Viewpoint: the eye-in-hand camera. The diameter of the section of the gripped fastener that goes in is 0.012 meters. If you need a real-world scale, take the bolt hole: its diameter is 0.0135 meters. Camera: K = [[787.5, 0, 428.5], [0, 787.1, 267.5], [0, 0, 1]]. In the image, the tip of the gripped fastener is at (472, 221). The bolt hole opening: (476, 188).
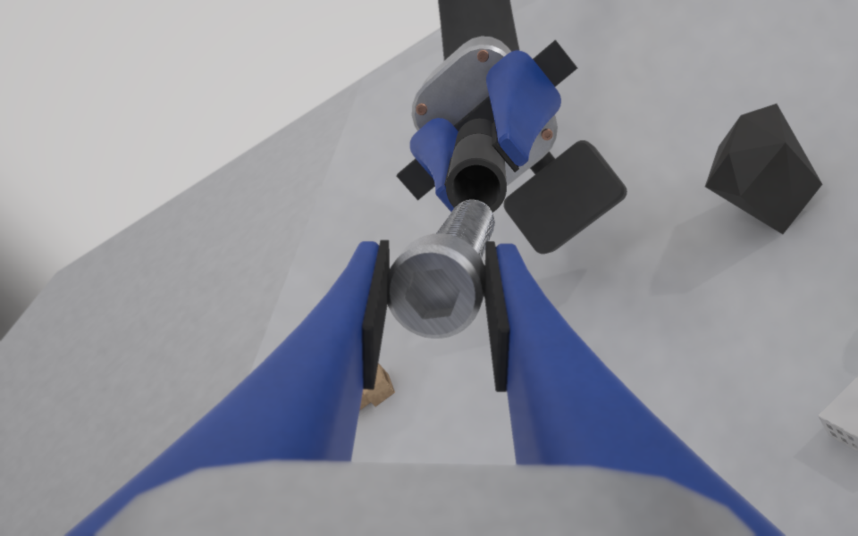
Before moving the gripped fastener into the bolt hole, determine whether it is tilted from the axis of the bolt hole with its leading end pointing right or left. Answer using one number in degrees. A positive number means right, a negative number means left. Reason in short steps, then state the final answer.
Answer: Leading end at (472, 221)
50 mm back along its center line: (442, 274)
If it were straight, that would be at (467, 291)
The difference has a component of 24.5 px left
At about 4.94 px/mm, that's 24.5 / 4.94 = 5.0 mm
Its back end leans asin(5.0 / 50) = 6° that way, so its leading end points right
Answer: 6

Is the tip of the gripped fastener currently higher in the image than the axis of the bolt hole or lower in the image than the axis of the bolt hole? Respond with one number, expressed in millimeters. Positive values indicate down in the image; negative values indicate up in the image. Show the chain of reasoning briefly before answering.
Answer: Leading end at (472, 221), bolt hole at (476, 188)
Gap along the axis ≈ 18.2 mm
Pushed straight in, it lands at (474, 202)
Its miss has a component of 14.5 px down in the image
Scale that way ≈ 3.43 px/mm
Offset = 14.5 / 3.43 = 4.2 mm
Answer: 4.2

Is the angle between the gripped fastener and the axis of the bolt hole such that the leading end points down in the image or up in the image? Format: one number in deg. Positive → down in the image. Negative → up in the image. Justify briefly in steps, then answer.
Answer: Leading end at (472, 221)
50 mm back along its center line: (442, 274)
If it were straight, that would be at (467, 291)
The difference has a component of 15.1 px up in the image
At about 4.61 px/mm, that's 15.1 / 4.61 = 3.3 mm
Its back end leans asin(3.3 / 50) = 4° that way, so its leading end points down in the image
Answer: 4

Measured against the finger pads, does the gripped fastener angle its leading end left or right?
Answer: right

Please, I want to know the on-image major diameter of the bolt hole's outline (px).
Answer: 48 px

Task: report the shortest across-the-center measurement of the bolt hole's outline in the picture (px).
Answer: 46 px

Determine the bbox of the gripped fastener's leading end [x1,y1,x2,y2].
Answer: [451, 199, 494, 242]

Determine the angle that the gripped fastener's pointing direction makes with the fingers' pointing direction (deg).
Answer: 11 degrees

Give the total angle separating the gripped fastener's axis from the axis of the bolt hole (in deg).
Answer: 7 degrees
